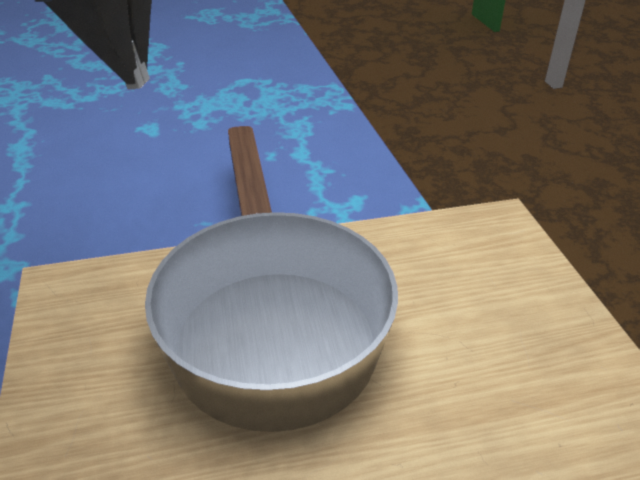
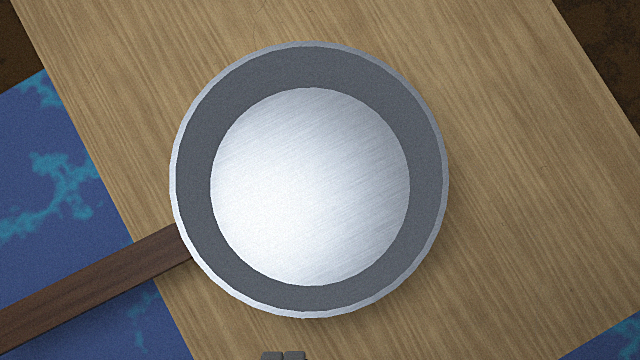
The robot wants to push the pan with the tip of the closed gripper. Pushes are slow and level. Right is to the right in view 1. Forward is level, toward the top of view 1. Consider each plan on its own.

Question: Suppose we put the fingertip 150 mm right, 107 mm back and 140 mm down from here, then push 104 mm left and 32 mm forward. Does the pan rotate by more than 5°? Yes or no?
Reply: Yes

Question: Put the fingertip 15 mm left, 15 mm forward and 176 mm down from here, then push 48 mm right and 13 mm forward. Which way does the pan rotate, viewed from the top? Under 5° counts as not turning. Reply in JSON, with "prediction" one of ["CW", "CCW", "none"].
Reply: {"prediction": "CW"}

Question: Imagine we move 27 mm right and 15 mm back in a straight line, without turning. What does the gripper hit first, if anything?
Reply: Nothing

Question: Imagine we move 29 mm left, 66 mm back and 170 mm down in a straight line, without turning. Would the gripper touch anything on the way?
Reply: No.
